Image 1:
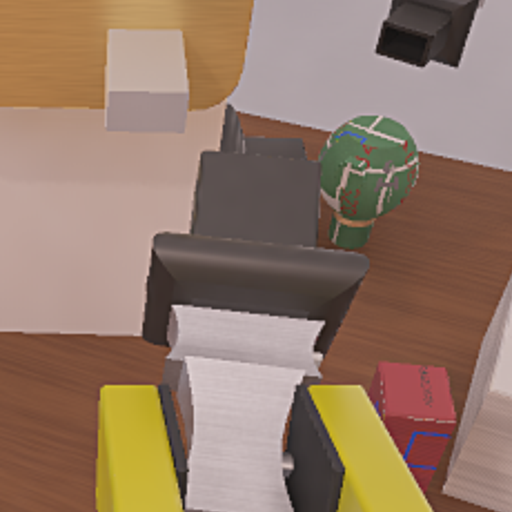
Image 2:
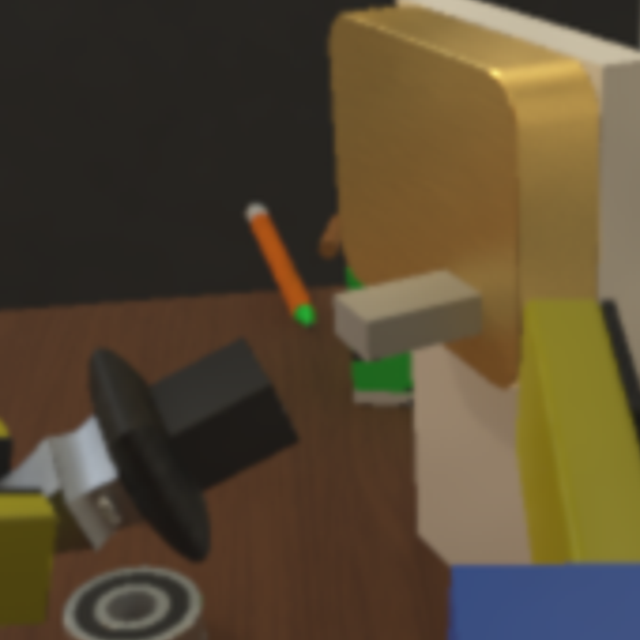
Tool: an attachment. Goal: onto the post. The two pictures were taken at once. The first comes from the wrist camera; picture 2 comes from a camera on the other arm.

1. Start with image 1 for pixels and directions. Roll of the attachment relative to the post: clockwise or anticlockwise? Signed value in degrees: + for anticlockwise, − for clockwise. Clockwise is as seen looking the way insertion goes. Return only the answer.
0
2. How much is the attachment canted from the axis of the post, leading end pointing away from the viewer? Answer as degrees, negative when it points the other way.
-18
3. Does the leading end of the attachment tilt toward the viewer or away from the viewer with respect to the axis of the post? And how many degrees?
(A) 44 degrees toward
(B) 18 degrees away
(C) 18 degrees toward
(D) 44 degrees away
C
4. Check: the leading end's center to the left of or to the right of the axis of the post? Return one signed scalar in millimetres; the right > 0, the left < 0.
19
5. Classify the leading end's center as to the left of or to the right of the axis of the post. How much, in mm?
right, 19 mm
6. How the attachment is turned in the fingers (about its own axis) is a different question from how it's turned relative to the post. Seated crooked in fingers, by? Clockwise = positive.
-2°
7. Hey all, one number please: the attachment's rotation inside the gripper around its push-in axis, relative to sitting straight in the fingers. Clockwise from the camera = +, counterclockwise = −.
-2°
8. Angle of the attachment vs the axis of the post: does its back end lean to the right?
no
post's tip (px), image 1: (147, 112)
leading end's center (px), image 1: (255, 179)
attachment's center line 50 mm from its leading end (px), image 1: (234, 426)
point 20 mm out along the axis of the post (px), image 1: (149, 167)
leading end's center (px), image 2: (271, 387)
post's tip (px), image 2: (350, 327)
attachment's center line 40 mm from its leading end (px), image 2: (82, 487)
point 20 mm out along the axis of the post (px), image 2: (259, 349)
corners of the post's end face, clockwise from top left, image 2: (333, 294), (366, 321), (368, 362), (335, 333)
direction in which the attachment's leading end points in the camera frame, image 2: [0.88, -0.46, 0.12]
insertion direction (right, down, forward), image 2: [0.90, -0.22, 0.37]
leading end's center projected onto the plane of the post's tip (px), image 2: (391, 357)
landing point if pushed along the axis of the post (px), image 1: (243, 108)
